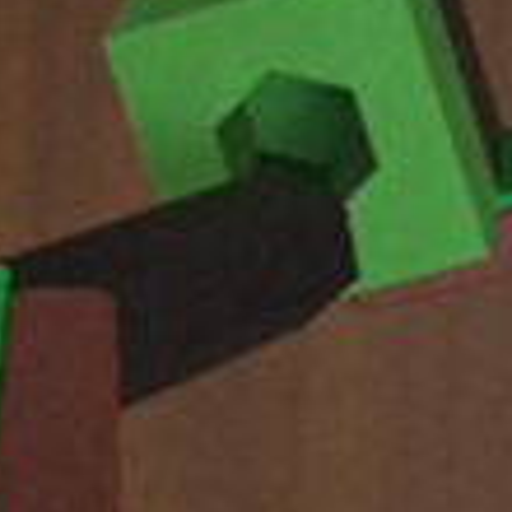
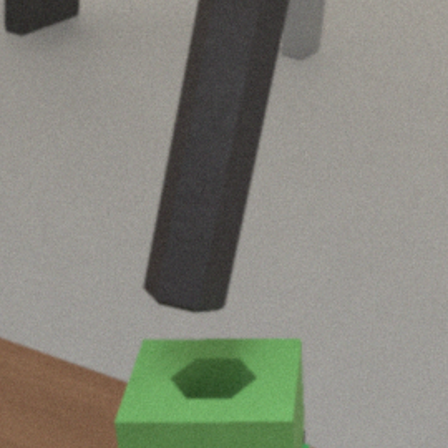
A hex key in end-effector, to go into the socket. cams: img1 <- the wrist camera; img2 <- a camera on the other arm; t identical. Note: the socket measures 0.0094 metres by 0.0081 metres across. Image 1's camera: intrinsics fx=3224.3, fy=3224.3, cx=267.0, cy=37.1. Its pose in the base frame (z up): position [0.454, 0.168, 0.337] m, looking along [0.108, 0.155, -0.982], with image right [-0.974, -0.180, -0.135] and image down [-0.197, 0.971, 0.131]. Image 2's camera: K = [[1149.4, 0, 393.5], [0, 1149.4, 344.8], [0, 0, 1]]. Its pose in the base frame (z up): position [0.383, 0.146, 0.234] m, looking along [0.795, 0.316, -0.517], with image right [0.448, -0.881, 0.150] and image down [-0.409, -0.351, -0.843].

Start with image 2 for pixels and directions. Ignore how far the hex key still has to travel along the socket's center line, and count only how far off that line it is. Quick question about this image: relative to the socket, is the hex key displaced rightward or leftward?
It's displaced leftward.

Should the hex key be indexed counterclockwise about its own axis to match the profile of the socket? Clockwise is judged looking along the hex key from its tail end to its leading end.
Yes

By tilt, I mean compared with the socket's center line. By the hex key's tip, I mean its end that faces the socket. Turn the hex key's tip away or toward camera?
away

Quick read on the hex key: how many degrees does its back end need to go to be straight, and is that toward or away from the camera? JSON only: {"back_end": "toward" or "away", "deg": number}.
{"back_end": "toward", "deg": 13.4}
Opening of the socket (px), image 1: (295, 147)
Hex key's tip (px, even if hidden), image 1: (293, 244)
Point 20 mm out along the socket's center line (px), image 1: (254, 272)
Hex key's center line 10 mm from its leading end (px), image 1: (208, 278)
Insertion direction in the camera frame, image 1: [0.11, -0.27, 0.96]
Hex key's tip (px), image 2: (183, 302)
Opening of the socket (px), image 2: (213, 377)
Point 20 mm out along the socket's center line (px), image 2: (198, 205)
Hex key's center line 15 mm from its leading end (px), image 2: (211, 158)
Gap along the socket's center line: 9.2 mm
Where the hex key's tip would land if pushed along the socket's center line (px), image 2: (190, 378)
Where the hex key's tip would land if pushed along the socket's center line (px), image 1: (310, 188)
